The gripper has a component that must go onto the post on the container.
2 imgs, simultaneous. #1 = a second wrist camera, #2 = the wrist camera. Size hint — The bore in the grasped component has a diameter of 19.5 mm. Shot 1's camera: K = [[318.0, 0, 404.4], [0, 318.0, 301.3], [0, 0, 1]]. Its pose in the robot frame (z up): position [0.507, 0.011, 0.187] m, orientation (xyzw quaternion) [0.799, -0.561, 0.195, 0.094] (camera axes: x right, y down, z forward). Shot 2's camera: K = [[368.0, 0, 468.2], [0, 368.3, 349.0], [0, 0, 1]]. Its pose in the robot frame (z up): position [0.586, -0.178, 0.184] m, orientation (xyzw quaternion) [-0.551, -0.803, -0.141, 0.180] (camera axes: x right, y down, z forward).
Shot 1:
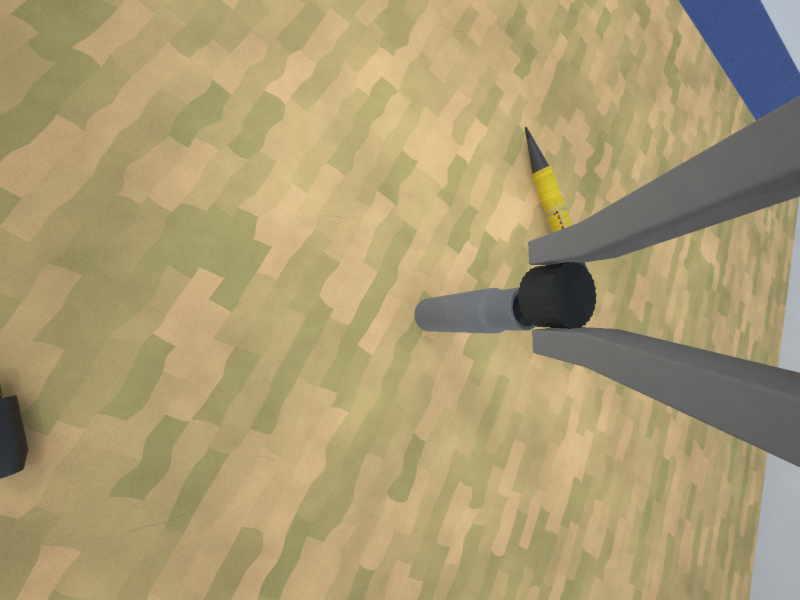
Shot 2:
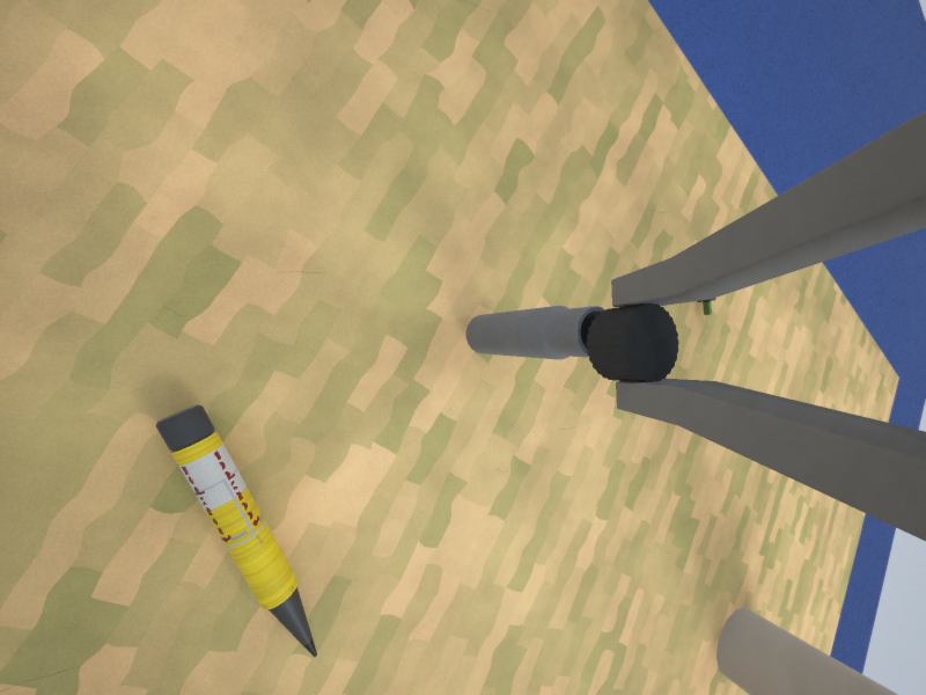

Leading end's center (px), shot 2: (613, 344)
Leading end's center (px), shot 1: (540, 296)
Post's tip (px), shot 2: (596, 332)
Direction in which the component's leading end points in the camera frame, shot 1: [-0.43, 0.02, 0.90]
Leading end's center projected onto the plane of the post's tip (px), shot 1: (525, 298)
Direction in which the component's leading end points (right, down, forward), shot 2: [-0.43, 0.02, 0.90]
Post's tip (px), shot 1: (526, 308)
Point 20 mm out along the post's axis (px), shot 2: (644, 331)
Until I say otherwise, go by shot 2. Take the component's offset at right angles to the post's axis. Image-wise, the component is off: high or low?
Low
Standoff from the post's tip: 7.9 mm
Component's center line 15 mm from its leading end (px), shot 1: (574, 295)
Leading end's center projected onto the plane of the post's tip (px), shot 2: (596, 344)
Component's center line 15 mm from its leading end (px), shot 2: (652, 342)
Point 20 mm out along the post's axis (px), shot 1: (567, 305)
